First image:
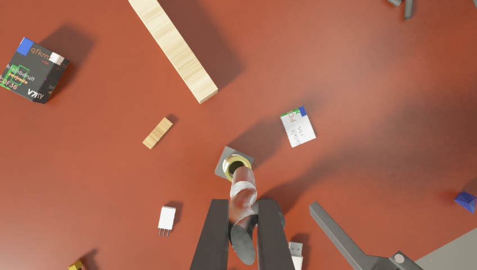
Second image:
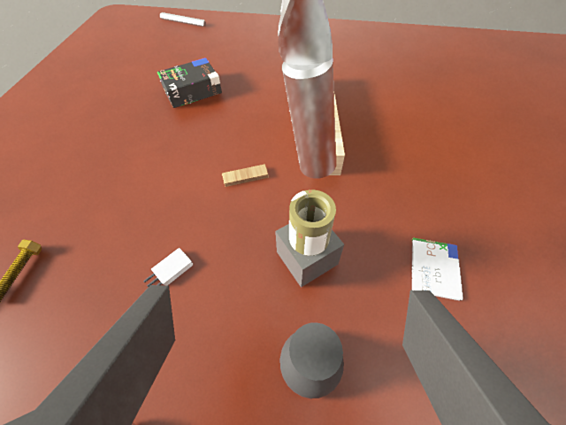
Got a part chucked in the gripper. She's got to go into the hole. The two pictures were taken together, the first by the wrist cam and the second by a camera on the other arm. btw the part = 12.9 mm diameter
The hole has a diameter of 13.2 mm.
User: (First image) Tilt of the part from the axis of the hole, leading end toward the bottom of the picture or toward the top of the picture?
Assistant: Up
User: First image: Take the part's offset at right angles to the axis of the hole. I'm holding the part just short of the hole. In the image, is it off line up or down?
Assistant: down
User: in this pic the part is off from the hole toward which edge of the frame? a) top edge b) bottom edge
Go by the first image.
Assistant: b
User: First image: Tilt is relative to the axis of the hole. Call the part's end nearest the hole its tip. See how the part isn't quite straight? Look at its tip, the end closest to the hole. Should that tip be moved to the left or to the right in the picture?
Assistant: Left
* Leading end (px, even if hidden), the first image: (243, 176)
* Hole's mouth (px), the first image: (238, 169)
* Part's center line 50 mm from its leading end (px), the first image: (243, 201)
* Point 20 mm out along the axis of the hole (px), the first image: (241, 173)
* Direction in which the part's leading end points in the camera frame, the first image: [0.02, -0.07, 1.00]
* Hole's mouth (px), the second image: (312, 208)
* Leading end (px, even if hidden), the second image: (318, 166)
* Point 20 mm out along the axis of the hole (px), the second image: (316, 177)
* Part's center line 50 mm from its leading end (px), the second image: (301, 15)
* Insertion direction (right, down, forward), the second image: [0.02, 0.56, 0.83]
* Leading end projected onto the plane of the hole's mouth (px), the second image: (313, 210)
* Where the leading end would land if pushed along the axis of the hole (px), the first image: (239, 170)
